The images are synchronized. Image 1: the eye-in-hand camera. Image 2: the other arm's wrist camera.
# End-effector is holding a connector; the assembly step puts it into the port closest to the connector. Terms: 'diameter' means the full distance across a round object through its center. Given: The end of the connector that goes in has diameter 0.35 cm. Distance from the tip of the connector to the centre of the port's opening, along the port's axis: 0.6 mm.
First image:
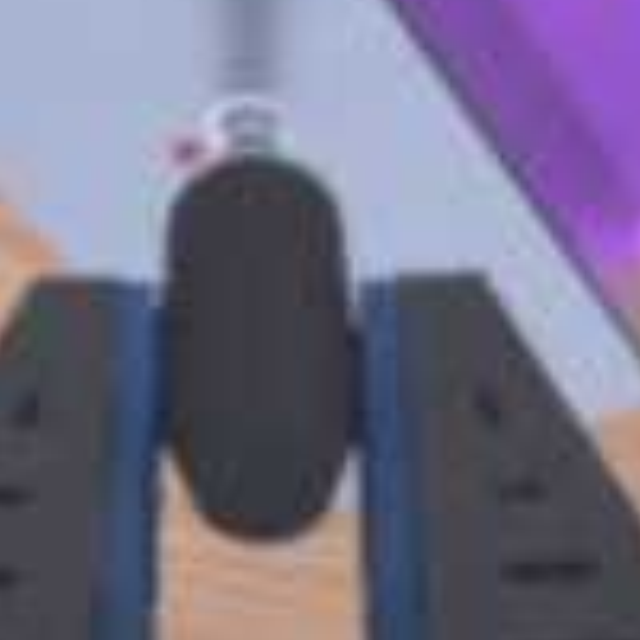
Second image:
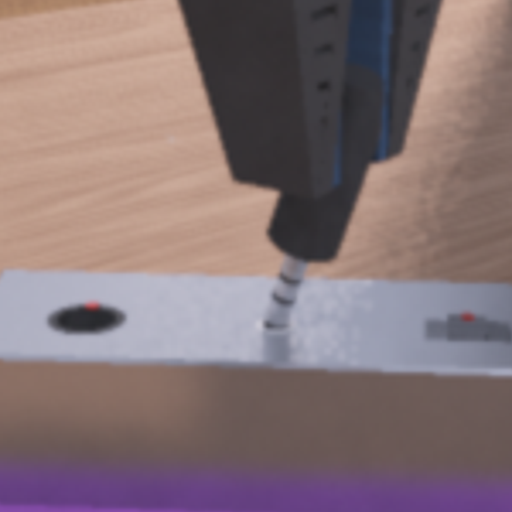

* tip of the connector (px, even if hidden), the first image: (250, 132)
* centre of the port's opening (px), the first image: (249, 126)
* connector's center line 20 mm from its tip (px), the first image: (256, 282)
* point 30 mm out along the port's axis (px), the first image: (250, 502)
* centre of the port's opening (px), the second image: (275, 325)
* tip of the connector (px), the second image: (275, 321)
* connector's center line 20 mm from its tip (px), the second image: (315, 205)
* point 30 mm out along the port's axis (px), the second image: (275, 121)
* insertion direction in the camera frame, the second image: [0.00, 0.91, 0.41]
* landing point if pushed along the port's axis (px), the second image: (275, 325)
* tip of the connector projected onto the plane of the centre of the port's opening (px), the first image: (250, 126)
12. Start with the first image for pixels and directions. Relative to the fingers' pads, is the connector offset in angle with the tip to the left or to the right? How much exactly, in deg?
1° left
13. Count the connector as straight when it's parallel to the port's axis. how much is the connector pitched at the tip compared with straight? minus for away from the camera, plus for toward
-19°
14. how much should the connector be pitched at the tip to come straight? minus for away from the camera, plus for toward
+19°
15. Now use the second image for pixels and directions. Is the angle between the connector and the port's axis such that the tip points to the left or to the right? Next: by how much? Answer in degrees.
16° left
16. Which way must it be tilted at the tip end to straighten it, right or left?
right
